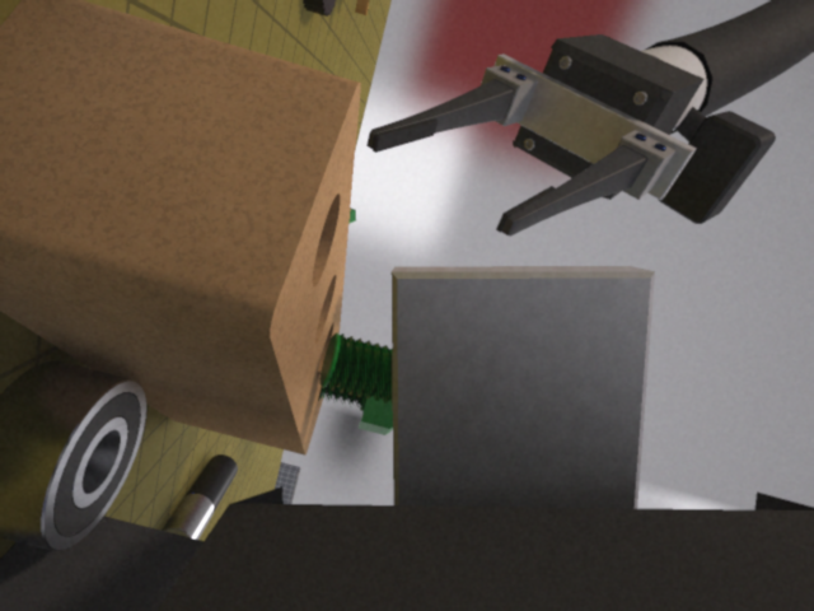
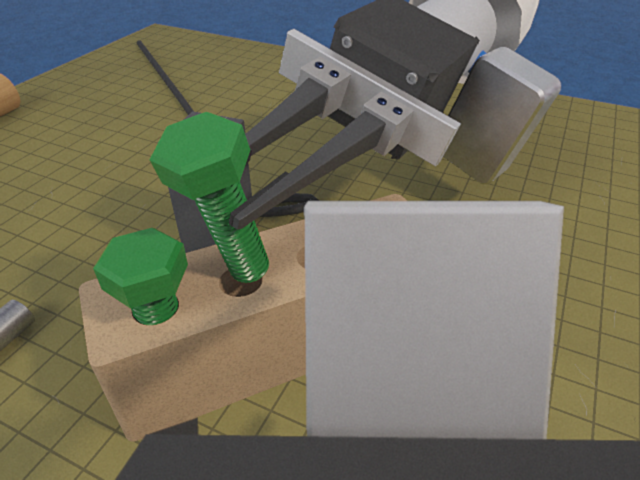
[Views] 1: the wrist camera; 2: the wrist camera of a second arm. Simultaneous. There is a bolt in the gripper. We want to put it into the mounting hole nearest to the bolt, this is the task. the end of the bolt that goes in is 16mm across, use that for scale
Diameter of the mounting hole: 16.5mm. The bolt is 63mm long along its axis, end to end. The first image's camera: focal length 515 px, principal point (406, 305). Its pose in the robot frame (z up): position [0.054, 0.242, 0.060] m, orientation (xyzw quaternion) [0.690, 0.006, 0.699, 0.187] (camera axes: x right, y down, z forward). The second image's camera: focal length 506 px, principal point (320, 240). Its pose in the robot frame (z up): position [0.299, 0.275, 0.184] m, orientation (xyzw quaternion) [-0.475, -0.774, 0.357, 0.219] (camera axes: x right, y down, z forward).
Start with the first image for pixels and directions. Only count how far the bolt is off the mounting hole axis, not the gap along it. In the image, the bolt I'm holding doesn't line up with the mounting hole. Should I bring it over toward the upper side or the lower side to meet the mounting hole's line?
upper
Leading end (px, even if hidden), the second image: (250, 267)
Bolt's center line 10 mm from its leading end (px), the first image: (362, 368)
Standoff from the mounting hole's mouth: 1.7 mm
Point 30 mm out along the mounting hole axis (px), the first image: (426, 377)
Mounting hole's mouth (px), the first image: (325, 350)
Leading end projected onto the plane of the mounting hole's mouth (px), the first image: (321, 357)
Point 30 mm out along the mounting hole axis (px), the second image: (231, 218)
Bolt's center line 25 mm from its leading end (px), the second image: (231, 223)
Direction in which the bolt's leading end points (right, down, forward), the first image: [-0.93, -0.27, -0.26]
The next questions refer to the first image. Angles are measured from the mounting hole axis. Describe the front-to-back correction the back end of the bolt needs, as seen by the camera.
Leaning toward the camera
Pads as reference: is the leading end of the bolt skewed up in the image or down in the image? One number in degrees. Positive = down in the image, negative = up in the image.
-18
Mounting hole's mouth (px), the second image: (240, 280)
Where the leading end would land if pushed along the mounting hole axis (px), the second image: (250, 270)
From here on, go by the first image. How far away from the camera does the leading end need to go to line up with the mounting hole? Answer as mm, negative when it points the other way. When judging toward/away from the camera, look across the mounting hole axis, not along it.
+6.1
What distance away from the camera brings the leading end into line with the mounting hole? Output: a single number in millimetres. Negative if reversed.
+6.1
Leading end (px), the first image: (327, 359)
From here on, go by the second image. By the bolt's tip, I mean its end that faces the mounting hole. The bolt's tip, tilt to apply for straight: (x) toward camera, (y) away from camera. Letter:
x
